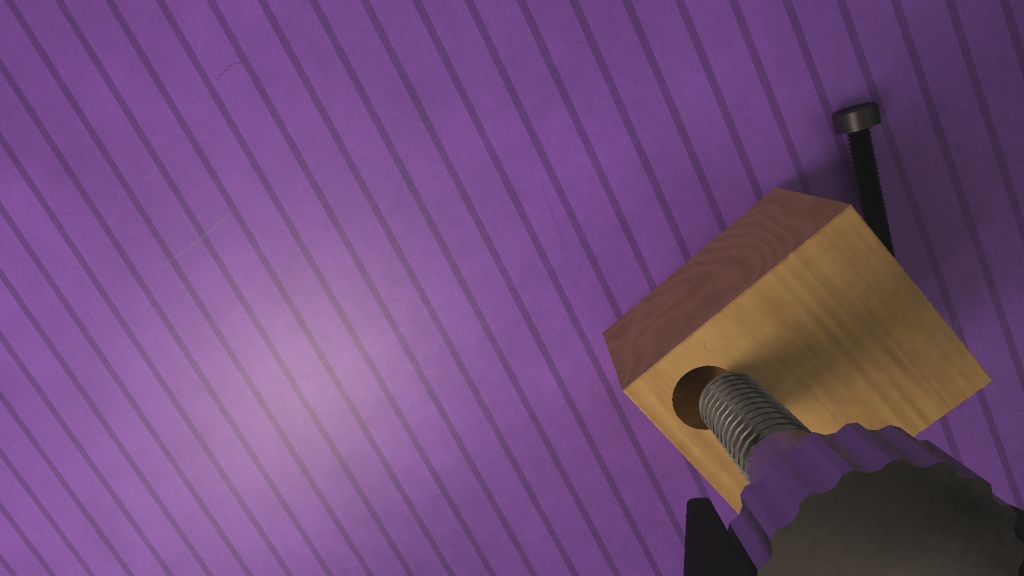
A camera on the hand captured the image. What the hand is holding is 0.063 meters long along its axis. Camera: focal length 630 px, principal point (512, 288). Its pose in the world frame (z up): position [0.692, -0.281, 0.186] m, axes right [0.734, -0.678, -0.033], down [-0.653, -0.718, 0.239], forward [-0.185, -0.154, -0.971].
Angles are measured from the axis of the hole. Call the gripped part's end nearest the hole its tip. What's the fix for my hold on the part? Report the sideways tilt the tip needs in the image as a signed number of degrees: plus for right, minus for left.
3°
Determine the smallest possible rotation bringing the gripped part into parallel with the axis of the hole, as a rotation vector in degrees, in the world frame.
[-2, -3, 0]
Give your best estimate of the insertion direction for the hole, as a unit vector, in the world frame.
[0.00, 0.00, -1.00]
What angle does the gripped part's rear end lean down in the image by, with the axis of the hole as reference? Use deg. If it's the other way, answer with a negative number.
0
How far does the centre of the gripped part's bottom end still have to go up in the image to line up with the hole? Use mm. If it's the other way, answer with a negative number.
0.6
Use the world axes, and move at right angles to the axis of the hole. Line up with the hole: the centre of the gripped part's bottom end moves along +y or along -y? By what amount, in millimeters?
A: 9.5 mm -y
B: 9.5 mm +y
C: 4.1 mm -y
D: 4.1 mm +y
D
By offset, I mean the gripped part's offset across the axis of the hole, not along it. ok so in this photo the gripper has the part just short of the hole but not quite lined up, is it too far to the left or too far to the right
too far to the right
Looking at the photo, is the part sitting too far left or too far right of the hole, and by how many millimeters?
Too far right, 5.4 mm
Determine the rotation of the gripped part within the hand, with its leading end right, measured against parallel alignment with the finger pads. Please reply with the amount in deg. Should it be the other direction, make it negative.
-3
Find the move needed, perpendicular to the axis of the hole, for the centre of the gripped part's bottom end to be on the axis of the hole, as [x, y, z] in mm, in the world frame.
[-3.6, 4.1, 0.0]
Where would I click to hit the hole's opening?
(707, 398)
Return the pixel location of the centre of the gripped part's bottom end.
(730, 401)
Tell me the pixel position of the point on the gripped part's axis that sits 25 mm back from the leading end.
(775, 452)
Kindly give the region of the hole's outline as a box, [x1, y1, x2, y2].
[672, 365, 741, 429]
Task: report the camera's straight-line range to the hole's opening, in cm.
15.9 cm
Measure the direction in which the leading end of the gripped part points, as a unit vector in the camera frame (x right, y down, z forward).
[-0.02, -0.23, 0.97]
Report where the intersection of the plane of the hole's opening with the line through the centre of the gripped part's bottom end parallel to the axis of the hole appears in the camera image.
(729, 400)
